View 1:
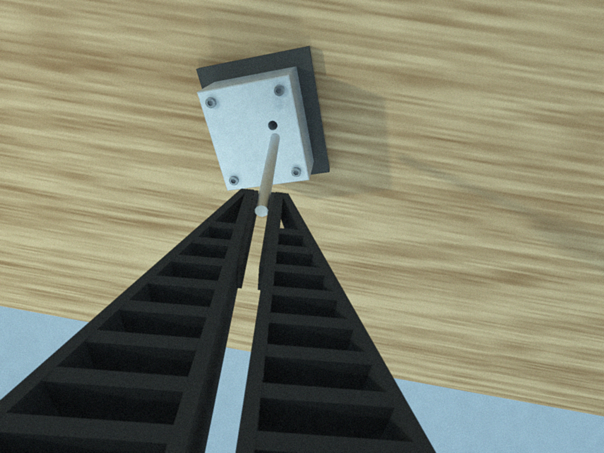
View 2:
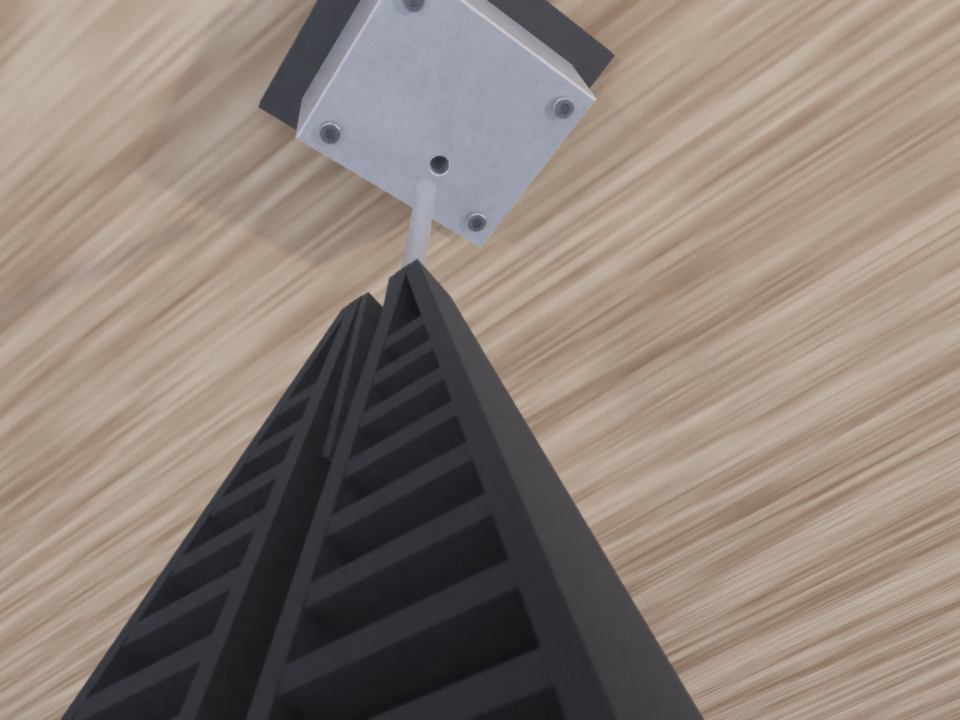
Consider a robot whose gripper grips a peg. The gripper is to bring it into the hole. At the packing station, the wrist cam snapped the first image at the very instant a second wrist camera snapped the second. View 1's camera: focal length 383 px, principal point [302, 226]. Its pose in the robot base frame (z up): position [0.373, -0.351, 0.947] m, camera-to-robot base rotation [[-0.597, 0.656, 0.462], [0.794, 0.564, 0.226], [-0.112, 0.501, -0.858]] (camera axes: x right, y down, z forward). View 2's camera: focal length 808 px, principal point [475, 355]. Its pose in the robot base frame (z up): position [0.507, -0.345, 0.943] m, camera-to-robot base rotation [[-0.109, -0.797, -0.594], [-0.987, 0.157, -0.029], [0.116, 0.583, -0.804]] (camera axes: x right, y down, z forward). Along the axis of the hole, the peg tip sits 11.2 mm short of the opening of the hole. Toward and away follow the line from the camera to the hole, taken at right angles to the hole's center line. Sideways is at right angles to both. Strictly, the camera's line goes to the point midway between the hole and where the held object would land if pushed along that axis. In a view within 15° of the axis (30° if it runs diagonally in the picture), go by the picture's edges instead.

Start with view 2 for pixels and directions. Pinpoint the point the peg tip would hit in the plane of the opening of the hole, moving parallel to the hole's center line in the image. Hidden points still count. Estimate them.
[422, 168]
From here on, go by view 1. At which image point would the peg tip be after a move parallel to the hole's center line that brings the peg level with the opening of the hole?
[279, 130]
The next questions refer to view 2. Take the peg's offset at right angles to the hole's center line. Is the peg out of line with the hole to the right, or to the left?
left
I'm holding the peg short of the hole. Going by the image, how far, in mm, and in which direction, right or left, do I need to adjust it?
4 mm, right
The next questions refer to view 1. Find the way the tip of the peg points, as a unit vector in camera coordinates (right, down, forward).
[0.02, -0.58, 0.81]
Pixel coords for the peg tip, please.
[275, 137]
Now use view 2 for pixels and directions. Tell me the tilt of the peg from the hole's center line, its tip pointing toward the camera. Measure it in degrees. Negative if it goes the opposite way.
-1
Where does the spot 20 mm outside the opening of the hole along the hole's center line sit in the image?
[447, 203]
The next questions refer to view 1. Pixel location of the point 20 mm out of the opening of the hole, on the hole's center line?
[264, 138]
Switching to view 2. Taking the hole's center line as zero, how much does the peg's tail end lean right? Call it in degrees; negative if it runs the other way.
-8
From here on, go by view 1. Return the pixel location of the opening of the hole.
[272, 125]
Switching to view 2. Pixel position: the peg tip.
[426, 188]
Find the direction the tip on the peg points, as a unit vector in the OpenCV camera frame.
[0.02, -0.58, 0.81]
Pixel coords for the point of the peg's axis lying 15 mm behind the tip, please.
[421, 220]
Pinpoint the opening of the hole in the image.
[439, 165]
